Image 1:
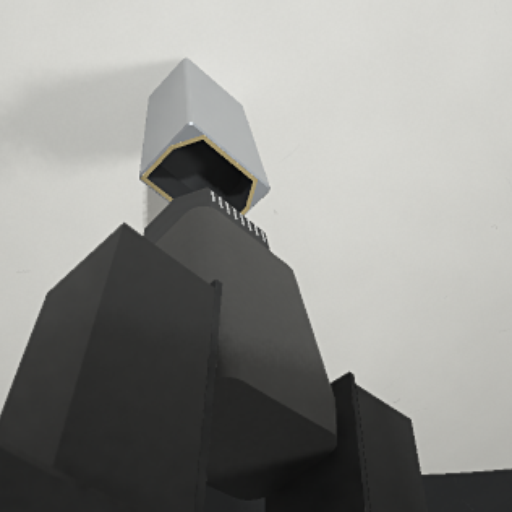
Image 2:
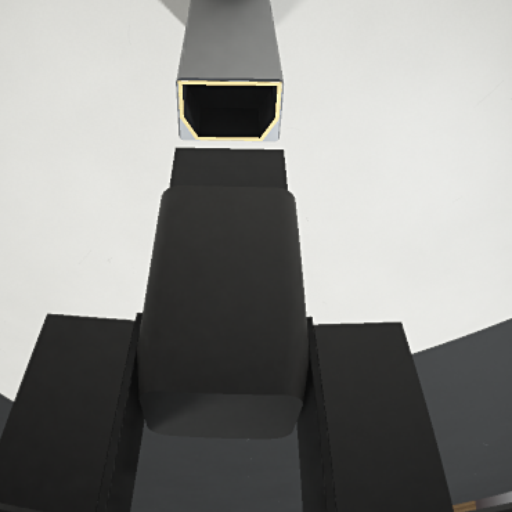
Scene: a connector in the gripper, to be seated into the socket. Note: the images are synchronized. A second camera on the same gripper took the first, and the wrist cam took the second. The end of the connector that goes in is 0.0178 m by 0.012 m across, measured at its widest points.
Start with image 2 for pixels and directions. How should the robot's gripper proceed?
It's lined up and straight, so guide it straight in.
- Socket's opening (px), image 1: (205, 184)
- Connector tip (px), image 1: (211, 235)
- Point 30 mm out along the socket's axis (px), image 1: (215, 273)
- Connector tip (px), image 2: (229, 175)
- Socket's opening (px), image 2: (229, 112)
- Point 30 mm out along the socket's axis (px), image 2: (227, 221)
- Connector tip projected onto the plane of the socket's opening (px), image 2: (229, 112)
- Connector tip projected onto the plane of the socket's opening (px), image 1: (205, 183)
